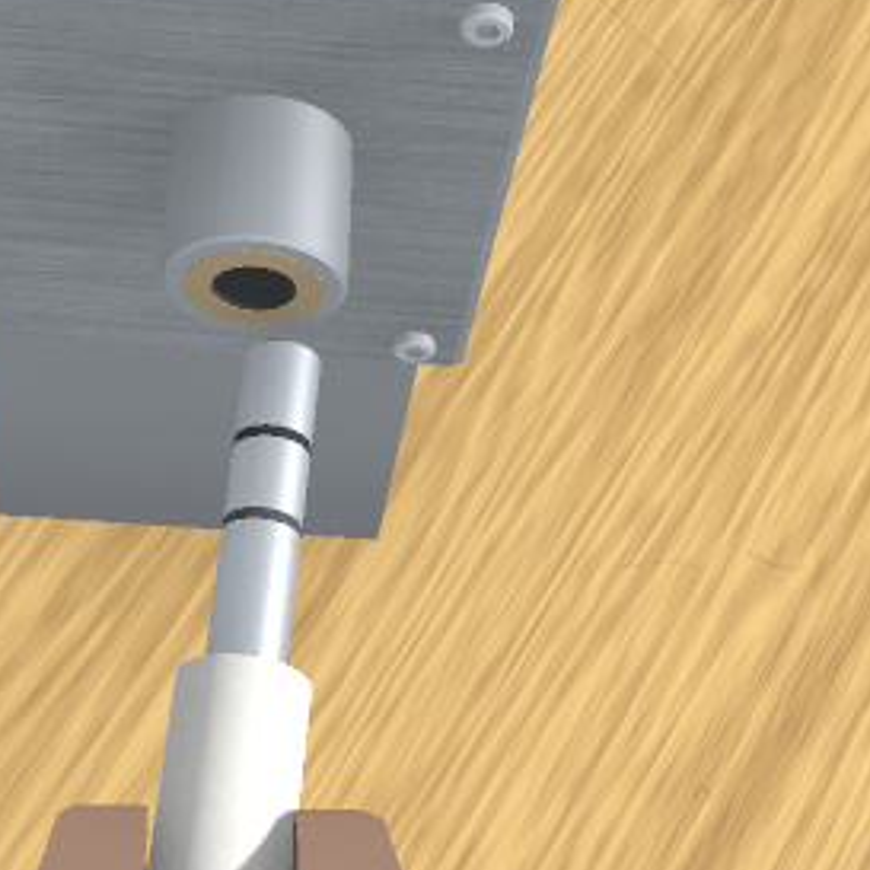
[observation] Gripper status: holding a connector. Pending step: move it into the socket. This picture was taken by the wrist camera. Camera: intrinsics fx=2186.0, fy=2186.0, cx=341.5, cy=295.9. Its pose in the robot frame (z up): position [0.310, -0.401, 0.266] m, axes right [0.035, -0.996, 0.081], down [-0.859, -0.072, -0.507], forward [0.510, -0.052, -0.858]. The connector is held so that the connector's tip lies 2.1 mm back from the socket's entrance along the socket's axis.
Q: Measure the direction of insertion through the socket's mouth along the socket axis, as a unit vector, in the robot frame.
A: [1.00, 0.00, 0.00]
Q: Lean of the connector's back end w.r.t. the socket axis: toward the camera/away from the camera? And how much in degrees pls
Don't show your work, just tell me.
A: toward, 2°
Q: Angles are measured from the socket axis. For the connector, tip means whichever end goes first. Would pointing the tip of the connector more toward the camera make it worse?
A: No
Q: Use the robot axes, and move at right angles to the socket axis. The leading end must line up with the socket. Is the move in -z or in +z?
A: +z
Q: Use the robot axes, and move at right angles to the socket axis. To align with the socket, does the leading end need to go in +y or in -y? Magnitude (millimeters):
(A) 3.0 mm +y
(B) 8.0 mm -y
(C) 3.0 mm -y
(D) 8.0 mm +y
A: A
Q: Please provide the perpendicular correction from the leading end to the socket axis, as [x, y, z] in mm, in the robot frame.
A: [0.0, 3.0, 6.5]
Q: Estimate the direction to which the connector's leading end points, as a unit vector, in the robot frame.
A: [1.00, -0.06, -0.04]
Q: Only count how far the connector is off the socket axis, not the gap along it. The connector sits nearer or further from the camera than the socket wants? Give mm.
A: Further, 6.5 mm.
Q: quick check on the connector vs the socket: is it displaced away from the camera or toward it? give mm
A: away from the camera, 6.5 mm
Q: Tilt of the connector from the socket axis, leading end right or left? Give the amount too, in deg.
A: right, 3°
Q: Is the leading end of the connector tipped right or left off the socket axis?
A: right
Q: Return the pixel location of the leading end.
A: (284, 351)
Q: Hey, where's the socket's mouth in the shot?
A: (253, 288)
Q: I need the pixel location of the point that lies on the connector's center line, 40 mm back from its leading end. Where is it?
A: (227, 807)
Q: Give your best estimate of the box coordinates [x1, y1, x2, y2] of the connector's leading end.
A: [258, 337, 310, 364]
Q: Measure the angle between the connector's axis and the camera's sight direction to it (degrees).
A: 59°
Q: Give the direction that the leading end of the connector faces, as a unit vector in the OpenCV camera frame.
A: [0.09, -0.83, 0.54]
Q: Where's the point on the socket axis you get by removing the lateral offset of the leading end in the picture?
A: (252, 310)
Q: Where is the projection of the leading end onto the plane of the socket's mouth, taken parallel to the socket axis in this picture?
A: (285, 330)
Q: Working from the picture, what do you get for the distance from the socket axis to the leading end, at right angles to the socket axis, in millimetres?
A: 7.1 mm
